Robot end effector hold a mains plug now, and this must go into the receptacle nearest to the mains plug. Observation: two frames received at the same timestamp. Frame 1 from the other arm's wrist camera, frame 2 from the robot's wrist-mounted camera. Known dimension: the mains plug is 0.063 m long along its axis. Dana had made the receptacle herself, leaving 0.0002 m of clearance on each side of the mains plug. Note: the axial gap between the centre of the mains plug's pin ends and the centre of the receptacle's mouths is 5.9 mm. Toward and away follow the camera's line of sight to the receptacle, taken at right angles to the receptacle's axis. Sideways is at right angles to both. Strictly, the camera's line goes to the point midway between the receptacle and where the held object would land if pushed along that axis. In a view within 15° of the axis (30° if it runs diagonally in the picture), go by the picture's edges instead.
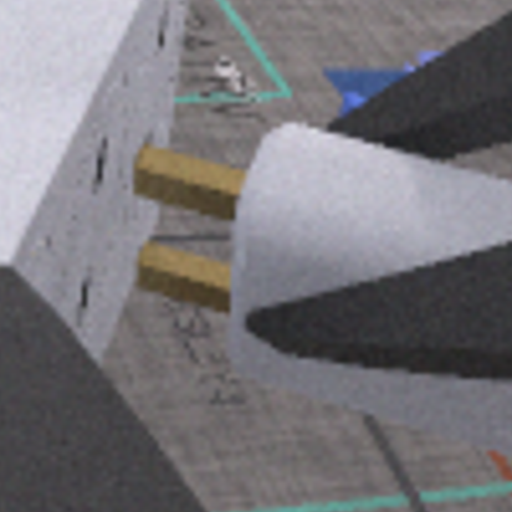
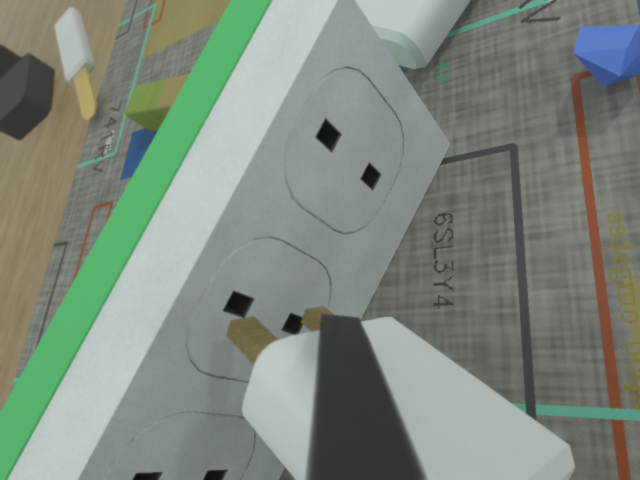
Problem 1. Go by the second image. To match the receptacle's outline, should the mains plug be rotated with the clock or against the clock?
with
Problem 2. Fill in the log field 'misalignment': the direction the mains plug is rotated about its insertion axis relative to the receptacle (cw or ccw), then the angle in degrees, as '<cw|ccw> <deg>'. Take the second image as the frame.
ccw 22.8
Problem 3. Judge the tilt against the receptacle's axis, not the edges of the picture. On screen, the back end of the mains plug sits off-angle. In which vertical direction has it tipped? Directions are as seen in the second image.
Down
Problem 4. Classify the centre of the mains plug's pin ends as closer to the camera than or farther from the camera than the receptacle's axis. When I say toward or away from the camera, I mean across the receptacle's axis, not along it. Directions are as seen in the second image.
Closer
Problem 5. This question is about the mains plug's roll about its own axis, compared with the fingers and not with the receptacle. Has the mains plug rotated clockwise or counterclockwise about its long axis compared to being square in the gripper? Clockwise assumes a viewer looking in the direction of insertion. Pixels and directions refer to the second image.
Clockwise
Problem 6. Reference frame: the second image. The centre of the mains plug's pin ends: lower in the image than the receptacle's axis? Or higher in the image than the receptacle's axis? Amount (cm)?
Higher, 0.06 cm
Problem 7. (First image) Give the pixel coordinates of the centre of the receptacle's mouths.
(92,233)
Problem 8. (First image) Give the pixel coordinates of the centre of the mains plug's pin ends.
(137,218)
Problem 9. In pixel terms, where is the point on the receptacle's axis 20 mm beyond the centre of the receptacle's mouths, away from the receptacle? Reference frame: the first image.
(232,263)
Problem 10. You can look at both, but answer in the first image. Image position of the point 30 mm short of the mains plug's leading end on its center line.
(345,277)
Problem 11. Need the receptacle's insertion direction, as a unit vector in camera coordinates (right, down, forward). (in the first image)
[-0.94, -0.20, 0.28]
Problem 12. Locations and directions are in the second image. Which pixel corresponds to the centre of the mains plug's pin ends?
(277,318)
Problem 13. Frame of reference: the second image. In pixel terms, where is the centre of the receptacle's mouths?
(268,315)
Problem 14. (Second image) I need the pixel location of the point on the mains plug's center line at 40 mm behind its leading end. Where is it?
(405,434)
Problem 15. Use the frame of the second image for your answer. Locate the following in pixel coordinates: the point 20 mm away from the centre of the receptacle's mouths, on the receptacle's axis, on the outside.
(325,352)
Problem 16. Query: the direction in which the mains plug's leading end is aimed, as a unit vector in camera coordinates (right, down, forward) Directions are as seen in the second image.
[-0.64, -0.43, 0.64]
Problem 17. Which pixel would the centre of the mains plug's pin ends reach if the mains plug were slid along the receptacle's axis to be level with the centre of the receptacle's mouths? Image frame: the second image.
(261,308)
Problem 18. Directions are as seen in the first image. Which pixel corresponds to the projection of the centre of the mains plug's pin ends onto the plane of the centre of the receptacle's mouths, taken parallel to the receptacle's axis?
(96,209)
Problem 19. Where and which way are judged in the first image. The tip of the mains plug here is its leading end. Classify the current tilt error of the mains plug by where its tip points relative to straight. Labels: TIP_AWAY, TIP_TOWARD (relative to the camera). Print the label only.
TIP_AWAY
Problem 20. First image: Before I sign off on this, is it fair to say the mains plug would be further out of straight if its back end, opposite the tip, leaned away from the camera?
No
